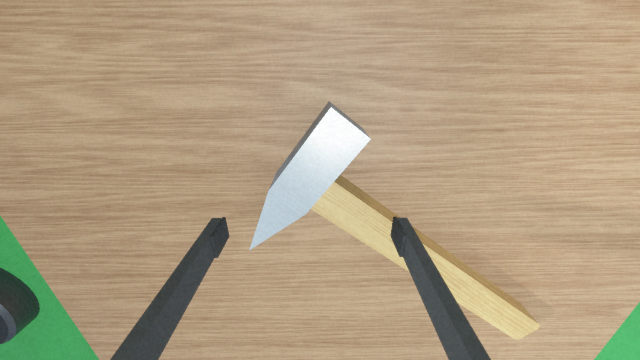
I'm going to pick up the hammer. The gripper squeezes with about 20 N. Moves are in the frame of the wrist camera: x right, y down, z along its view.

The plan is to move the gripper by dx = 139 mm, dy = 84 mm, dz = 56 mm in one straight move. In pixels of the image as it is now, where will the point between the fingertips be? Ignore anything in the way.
[501, 326]

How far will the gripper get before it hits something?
All the way
